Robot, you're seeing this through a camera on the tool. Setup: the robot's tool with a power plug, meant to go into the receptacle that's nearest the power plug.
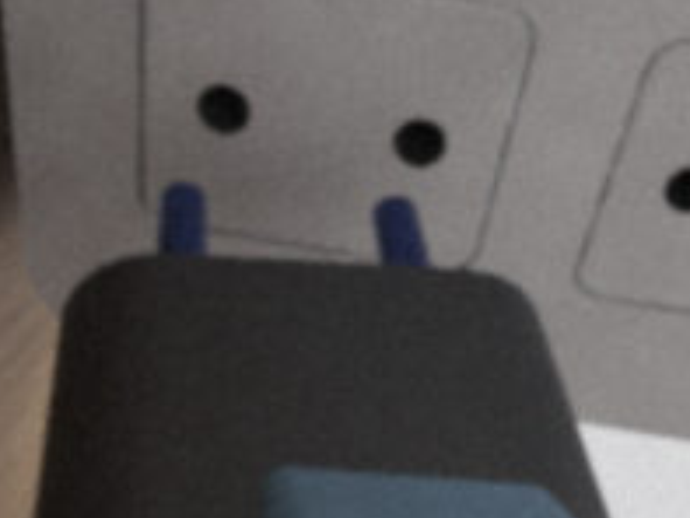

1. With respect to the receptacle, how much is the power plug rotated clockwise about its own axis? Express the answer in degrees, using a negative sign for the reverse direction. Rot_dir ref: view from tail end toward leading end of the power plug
0
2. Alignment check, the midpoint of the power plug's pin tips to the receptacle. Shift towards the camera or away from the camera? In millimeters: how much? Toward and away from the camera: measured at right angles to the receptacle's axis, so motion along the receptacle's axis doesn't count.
towards, 2.3 mm
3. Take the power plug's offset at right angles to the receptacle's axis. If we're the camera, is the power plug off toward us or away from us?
away from us
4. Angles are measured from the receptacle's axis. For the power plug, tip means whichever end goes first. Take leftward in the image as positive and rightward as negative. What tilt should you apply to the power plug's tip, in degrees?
-11°
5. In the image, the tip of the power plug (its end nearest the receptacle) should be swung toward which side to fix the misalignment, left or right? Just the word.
right
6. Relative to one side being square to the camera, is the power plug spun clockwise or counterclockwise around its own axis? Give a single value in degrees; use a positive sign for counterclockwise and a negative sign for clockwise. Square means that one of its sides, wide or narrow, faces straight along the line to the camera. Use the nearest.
-11
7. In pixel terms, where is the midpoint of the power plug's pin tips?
x=290, y=206
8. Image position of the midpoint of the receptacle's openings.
x=321, y=126
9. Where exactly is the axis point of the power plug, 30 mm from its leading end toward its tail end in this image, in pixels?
x=316, y=443
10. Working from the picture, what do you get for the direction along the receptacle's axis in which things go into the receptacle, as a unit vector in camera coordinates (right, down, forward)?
[0.11, -0.69, 0.71]
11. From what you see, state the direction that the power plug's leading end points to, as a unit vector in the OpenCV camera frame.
[-0.09, -0.70, 0.71]
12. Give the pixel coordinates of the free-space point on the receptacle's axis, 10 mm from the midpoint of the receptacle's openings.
x=308, y=181
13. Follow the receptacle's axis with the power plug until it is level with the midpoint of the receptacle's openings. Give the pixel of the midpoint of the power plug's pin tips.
x=305, y=145
